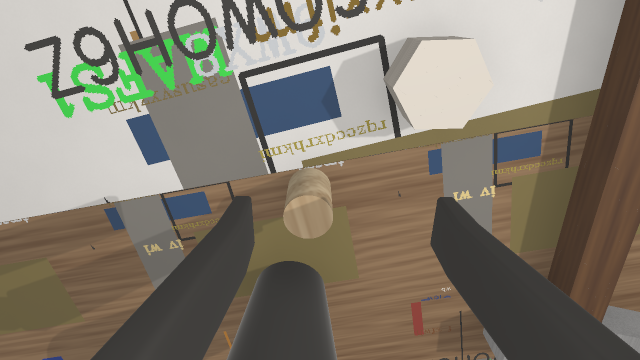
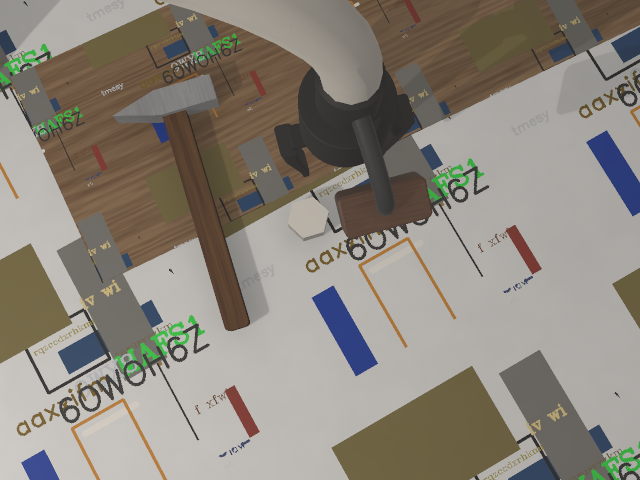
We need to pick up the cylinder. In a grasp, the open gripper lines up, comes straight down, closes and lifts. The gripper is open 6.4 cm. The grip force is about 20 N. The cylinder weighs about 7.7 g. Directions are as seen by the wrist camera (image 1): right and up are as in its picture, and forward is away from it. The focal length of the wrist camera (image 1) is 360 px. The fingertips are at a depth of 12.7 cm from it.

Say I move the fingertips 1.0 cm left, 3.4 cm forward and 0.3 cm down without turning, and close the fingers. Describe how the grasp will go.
The fingers miss it, and close on air.
